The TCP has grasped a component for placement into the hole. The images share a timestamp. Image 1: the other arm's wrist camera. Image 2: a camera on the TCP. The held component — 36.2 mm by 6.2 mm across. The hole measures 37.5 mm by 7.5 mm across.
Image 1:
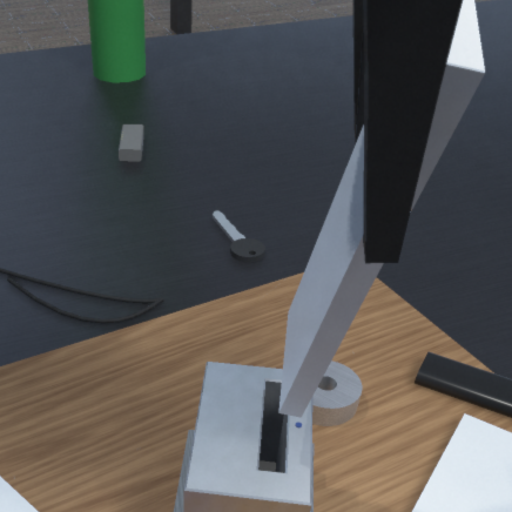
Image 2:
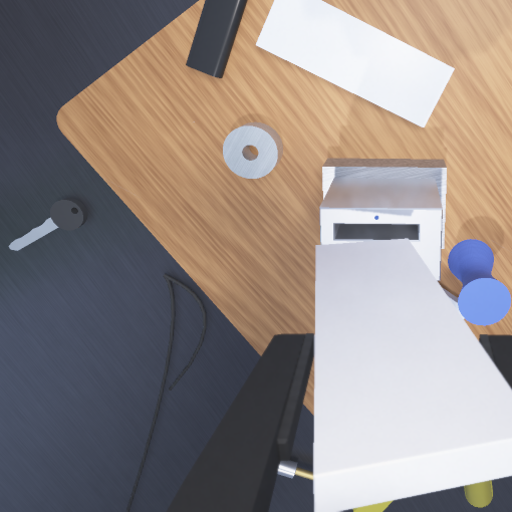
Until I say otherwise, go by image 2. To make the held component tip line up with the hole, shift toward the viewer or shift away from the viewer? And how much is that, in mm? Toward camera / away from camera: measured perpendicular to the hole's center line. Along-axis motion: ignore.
Away, 2.4 mm
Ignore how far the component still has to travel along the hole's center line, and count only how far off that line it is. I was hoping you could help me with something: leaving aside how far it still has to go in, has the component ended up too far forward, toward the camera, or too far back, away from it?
forward
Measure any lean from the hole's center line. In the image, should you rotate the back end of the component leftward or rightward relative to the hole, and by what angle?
Leftward, 10°
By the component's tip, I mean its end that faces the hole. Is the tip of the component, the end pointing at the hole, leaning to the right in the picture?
No
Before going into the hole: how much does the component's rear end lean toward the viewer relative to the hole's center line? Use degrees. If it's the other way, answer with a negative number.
10
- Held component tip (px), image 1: (294, 362)
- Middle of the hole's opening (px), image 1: (274, 422)
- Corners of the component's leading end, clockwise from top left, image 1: (288, 312), (308, 317), (301, 418), (278, 413)
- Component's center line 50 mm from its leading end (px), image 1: (353, 232)
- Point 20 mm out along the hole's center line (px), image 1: (282, 374)
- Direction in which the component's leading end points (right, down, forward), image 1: [-0.13, 0.52, 0.84]
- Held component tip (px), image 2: (363, 249)
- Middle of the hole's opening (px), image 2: (376, 232)
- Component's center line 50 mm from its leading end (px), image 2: (383, 312)
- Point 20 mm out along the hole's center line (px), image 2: (373, 255)
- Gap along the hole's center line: 20.9 mm
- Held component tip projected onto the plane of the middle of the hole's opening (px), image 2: (367, 226)
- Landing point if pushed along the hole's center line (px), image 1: (285, 414)
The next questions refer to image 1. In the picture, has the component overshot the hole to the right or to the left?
It has overshot to the right.
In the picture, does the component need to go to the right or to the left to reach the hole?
It needs to go to the left.
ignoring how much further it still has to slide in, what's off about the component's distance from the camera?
it's too far
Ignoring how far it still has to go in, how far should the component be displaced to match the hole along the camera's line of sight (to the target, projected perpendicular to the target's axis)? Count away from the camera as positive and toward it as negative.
-4.4 mm
